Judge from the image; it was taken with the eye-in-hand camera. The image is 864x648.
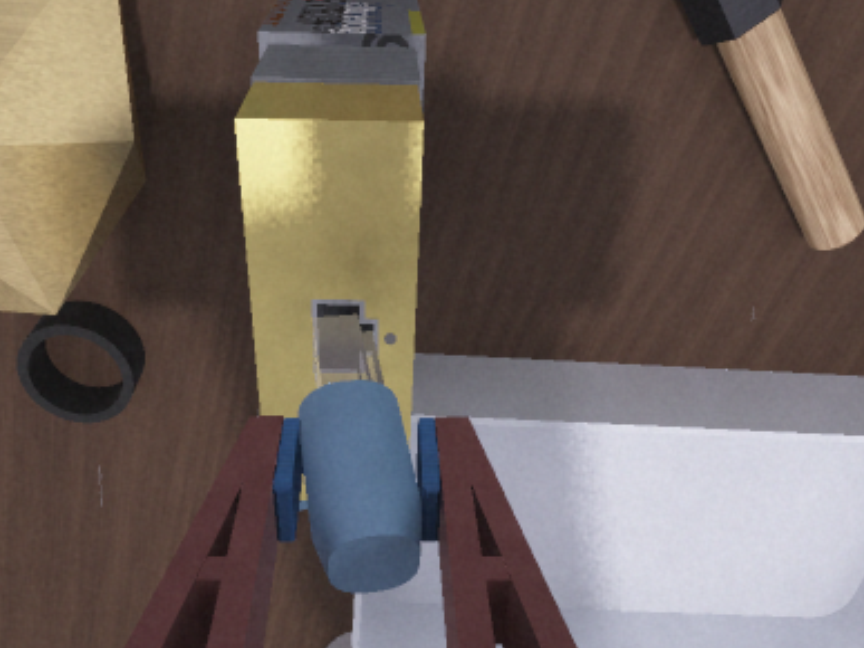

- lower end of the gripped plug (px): [335, 345]
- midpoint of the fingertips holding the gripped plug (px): [359, 443]
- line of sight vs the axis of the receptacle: 29°
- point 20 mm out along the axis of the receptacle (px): [333, 404]
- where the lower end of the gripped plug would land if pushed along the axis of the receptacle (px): [338, 309]
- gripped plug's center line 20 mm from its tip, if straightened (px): [329, 420]

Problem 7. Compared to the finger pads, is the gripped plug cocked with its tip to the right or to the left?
left

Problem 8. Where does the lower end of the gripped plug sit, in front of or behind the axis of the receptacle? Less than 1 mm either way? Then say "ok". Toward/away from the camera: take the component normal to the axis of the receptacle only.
in front

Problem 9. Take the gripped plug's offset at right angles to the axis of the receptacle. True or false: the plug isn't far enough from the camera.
True

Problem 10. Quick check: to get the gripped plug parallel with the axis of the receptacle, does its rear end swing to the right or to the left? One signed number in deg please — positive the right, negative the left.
-10

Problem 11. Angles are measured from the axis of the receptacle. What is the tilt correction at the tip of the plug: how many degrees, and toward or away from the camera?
11° away from the camera
